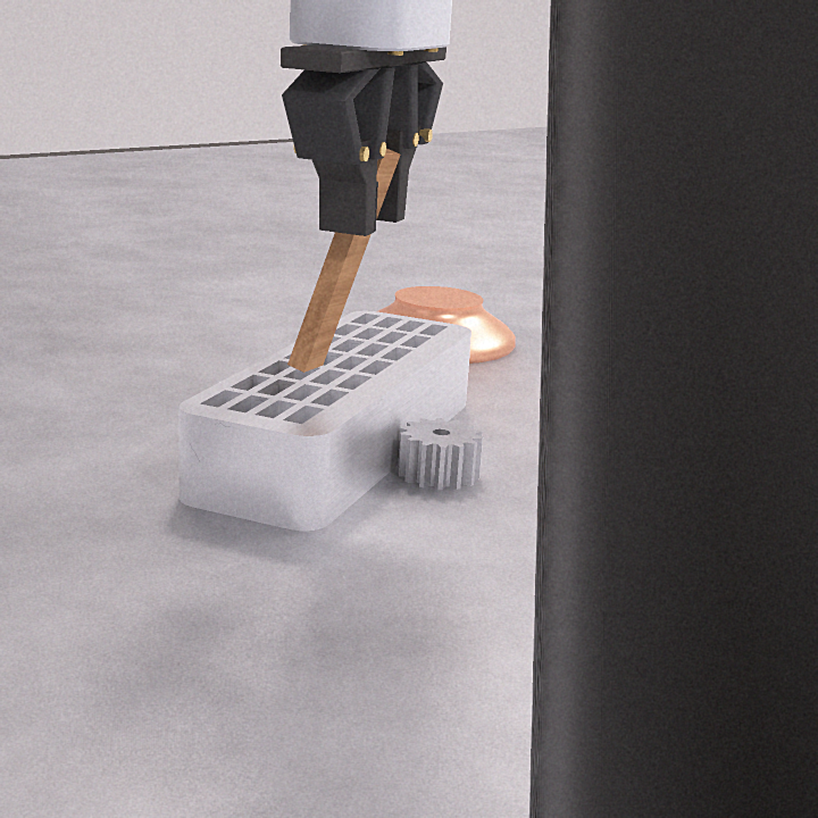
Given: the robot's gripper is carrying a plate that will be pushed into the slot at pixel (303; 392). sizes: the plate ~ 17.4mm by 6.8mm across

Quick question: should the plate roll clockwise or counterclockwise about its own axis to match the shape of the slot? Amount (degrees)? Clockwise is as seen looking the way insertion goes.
2° clockwise

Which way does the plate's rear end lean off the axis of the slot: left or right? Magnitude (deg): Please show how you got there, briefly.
Bottom at (305, 365)
50 mm back along its center line: (352, 234)
If it were straight, that would be at (310, 226)
The difference has a component of 43.1 px right
At about 2.91 px/mm, that's 43.1 / 2.91 = 14.8 mm
Its rear end leans asin(14.8 / 50) = 17° that way, so its bottom points left
Final answer: 17° right

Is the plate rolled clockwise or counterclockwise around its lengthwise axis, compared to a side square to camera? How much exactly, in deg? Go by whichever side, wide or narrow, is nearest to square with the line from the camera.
18° clockwise

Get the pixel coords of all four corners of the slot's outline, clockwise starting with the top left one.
(282, 397), (304, 384), (322, 387), (301, 401)

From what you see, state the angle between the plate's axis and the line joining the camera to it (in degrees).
74

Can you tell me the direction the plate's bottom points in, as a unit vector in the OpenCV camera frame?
[-0.35, 0.89, 0.28]

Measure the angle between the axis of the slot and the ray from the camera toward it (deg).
71

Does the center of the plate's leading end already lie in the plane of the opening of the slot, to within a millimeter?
No

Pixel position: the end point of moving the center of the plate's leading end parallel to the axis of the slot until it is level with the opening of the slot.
(304, 396)

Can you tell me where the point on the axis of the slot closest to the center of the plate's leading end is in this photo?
(304, 361)
